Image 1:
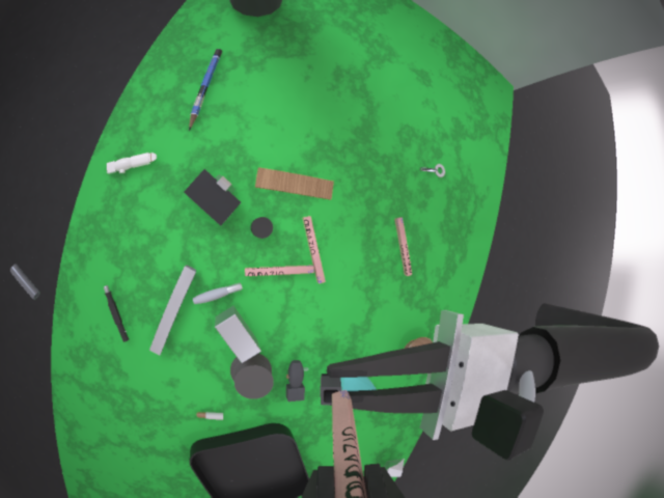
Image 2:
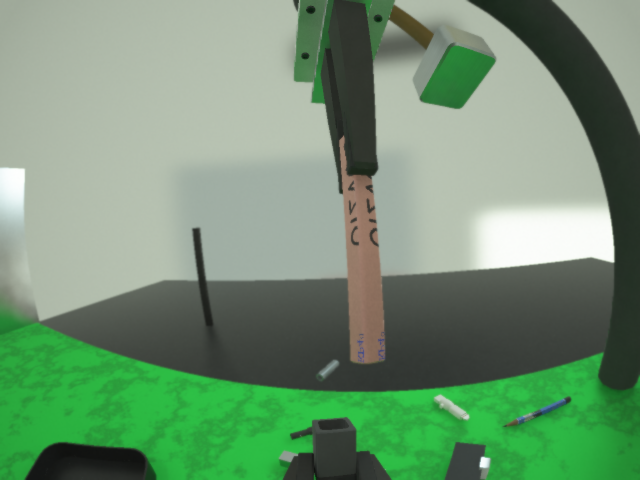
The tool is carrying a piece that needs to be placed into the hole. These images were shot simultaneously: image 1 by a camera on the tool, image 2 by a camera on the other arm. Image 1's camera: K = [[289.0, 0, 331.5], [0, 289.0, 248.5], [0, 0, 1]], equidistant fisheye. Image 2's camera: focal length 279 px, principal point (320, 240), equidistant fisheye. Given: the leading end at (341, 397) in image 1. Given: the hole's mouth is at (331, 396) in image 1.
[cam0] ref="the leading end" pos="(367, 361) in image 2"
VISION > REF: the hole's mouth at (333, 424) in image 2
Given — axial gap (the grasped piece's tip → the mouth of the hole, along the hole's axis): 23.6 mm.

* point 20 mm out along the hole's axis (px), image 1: (331, 411)
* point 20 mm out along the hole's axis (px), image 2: (331, 371)
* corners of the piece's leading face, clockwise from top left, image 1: (332, 394), (345, 389), (350, 401), (337, 405)
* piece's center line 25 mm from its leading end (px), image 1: (343, 420)
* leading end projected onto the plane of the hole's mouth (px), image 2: (368, 426)
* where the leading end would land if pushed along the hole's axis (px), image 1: (339, 381)
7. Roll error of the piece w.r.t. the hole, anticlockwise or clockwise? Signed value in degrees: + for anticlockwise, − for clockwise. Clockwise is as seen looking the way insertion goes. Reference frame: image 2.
20
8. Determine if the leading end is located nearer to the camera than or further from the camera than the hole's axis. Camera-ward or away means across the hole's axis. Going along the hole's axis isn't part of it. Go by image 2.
nearer
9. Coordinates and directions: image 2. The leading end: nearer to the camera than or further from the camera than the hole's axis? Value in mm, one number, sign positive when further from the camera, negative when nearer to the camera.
-3.1
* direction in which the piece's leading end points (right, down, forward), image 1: [-0.01, 0.03, 1.00]
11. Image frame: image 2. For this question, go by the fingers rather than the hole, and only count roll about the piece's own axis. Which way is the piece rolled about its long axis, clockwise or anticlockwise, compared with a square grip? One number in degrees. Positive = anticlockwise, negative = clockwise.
20
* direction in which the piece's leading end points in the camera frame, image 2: [0.03, 0.96, -0.28]
